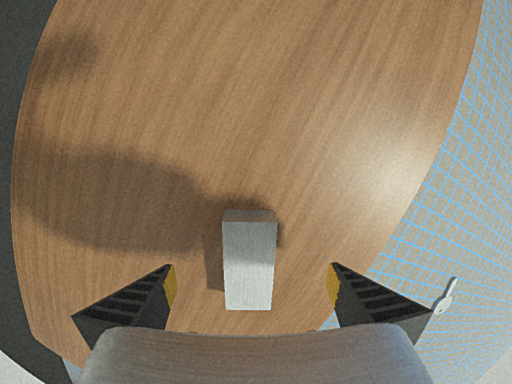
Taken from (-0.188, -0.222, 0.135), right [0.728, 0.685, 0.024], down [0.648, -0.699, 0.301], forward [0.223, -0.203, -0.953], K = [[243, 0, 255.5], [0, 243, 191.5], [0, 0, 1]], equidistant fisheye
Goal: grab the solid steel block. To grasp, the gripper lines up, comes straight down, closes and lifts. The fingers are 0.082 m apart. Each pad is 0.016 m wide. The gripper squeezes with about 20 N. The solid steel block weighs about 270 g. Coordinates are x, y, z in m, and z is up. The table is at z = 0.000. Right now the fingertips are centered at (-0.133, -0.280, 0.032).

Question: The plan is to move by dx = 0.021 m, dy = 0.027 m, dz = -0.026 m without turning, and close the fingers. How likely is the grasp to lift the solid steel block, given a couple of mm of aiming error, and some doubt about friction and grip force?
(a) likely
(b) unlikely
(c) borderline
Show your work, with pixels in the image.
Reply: Open fingertips: (238, 245) and (364, 240)
Their height above the table: 0.006 m
Way in: a finger hits the solid steel block at (237, 267).
Answer: b
